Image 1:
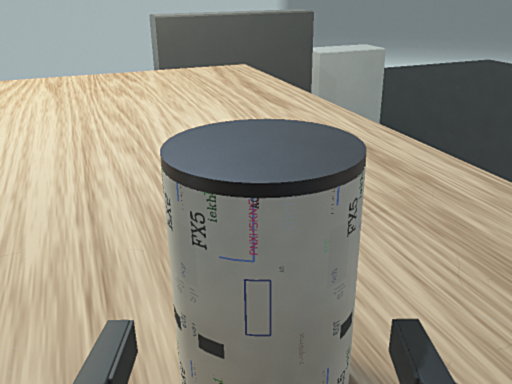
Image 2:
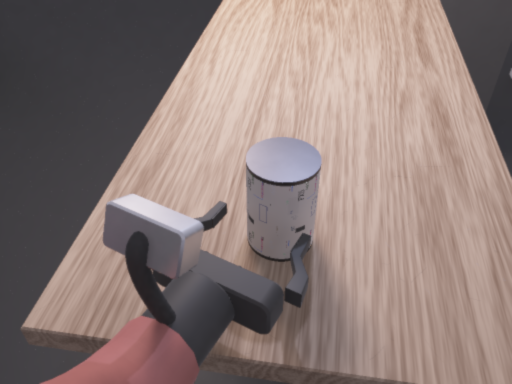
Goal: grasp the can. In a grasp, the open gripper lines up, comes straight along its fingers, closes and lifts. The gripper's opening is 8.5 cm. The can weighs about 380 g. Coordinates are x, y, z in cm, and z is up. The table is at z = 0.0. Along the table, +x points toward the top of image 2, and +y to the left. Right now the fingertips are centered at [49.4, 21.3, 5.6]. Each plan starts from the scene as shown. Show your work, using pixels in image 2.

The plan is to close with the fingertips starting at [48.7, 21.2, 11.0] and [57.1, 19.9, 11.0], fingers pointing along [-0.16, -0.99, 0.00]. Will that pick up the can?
Open fingertips: [265, 185] and [277, 133]
Their height above the table: 11.0 cm
Way in: clear.
The fingers overlap it by 2.5 cm from their tips.
Width at the pads: 6.9 cm
Once gripped, the pads press on it about 20° from head-on.
Weight: about 380 g
Center of mass: [281, 200]
The pads can hold that.
Answer: Yes.

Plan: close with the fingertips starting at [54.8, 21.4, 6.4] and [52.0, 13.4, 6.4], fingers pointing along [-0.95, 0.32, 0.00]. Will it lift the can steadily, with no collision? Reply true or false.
Open fingertips: [262, 181] and [340, 198]
Their height above the table: 6.4 cm
Way in: a finger hits the can at [265, 170].
Answer: false

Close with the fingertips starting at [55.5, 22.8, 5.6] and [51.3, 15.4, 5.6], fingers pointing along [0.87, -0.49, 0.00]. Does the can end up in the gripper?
Open fingertips: [249, 183] and [321, 209]
Their height above the table: 5.6 cm
Way in: clear.
The fingers overlap it by 4.4 cm from their tips.
Width at the pads: 7.3 cm
Once gripped, the pads press on it head-on.
Weight: about 380 g
Center of mass: [281, 200]
The pads can hold that.
Answer: Yes.
